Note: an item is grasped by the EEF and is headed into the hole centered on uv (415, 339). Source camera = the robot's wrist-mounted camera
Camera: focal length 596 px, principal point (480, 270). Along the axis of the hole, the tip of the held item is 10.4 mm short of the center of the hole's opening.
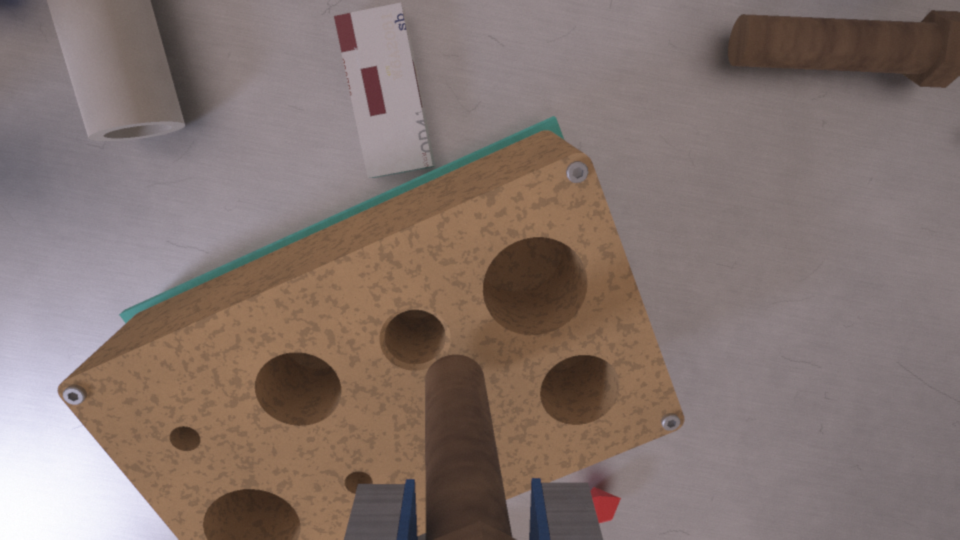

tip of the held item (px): (454, 380)
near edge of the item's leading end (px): (454, 354)
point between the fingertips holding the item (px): (473, 516)
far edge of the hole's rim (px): (416, 366)
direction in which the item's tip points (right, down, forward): [-0.09, -0.37, 0.93]
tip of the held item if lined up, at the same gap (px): (414, 354)
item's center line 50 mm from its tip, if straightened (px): (463, 486)
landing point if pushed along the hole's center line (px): (453, 364)
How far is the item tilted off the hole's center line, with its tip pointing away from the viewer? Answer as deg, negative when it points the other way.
-1.3
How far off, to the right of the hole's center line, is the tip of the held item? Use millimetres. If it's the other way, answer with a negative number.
13
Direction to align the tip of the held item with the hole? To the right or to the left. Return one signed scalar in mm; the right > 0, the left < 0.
-13
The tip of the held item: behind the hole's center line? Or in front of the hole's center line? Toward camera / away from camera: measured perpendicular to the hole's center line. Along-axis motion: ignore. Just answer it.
behind
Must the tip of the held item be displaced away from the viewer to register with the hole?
no
